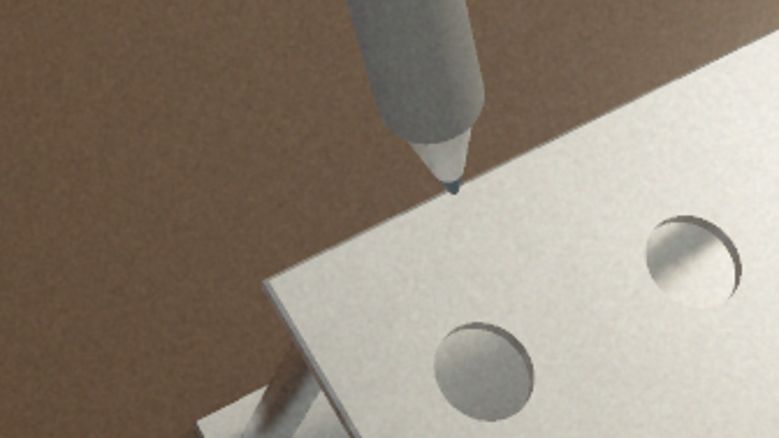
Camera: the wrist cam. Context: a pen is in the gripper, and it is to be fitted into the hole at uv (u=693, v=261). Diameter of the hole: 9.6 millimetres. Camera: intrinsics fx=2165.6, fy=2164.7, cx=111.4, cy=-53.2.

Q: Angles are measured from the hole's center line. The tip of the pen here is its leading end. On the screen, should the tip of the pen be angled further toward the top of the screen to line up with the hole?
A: Yes
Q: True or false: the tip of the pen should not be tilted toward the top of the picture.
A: False
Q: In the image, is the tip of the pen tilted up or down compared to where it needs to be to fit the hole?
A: down
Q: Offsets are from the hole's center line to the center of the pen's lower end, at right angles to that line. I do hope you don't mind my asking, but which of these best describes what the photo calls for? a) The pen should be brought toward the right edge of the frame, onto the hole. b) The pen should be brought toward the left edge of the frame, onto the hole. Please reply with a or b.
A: a
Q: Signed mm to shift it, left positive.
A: -29.4 mm
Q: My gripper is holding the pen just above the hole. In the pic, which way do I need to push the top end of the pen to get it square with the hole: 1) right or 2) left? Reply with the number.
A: 1
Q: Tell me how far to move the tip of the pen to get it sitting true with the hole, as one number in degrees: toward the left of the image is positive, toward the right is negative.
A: 20°
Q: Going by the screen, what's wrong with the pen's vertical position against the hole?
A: It's low
